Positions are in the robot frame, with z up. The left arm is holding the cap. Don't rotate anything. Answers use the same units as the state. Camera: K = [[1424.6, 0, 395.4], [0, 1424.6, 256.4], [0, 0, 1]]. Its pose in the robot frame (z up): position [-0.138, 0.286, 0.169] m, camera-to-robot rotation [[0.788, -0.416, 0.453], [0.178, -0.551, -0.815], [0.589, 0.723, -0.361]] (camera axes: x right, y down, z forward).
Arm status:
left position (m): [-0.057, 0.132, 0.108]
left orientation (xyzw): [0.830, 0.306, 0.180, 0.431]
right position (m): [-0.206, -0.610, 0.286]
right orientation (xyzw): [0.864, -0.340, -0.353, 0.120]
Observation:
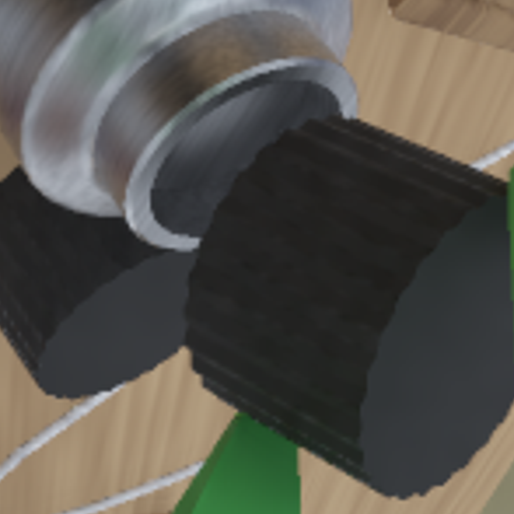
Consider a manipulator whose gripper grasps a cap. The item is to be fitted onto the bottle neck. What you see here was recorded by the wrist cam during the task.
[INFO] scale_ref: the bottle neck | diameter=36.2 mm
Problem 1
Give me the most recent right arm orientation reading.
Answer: [0.864, -0.340, -0.353, 0.120]

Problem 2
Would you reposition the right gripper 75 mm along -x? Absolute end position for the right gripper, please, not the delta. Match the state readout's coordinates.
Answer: [-0.281, -0.610, 0.286]

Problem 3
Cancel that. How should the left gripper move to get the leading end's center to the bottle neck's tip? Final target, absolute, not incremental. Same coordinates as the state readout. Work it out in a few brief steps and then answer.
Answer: Now at [-0.057, 0.132, 0.108]
Move by [0.002, 0.003, -0.015]
x: -0.057 + 0.002 = -0.055
y: 0.132 + 0.003 = 0.135
z: 0.108 - 0.015 = 0.093
Answer: [-0.055, 0.135, 0.093]
